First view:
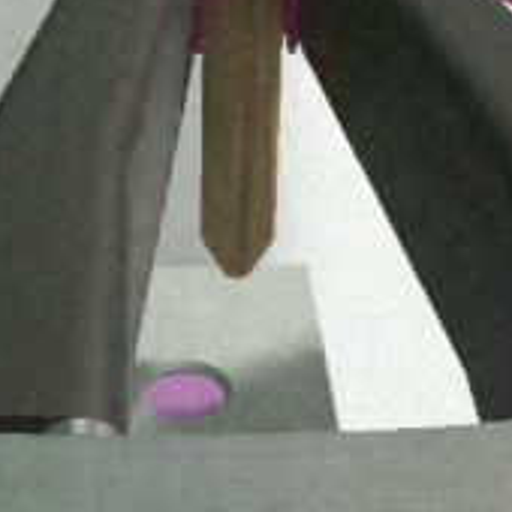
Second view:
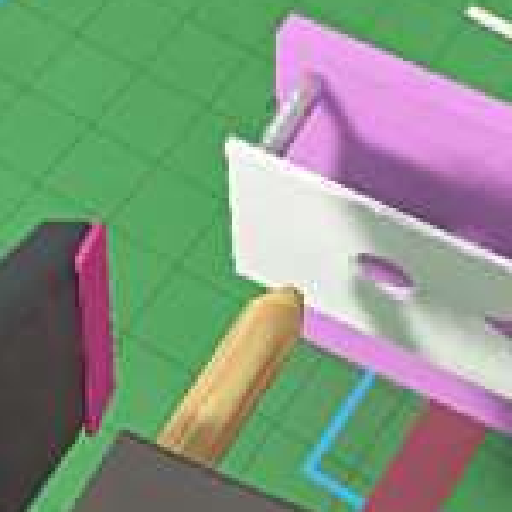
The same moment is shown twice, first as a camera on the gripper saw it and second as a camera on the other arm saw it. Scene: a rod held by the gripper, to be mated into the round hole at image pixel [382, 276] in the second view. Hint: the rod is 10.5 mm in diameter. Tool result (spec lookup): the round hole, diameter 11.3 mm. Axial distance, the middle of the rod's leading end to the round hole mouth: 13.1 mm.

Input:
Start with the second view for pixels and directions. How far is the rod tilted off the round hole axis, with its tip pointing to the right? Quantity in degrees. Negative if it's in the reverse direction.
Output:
3
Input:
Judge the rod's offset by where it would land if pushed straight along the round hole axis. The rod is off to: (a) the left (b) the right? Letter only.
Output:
a
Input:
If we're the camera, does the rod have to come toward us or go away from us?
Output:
away from us
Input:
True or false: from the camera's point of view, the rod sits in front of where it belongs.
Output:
True
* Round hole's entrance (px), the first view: (184, 389)
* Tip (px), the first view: (236, 271)
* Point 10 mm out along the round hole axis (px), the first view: (185, 335)
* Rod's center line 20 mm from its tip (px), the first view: (240, 148)
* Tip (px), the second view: (294, 291)
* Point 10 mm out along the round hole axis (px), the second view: (356, 322)
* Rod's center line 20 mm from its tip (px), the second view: (231, 386)
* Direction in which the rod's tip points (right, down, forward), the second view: [0.48, -0.73, 0.48]
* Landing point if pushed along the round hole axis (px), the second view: (329, 231)
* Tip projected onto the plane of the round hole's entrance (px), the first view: (233, 342)
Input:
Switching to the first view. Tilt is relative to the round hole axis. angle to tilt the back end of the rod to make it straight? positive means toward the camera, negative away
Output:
+3°
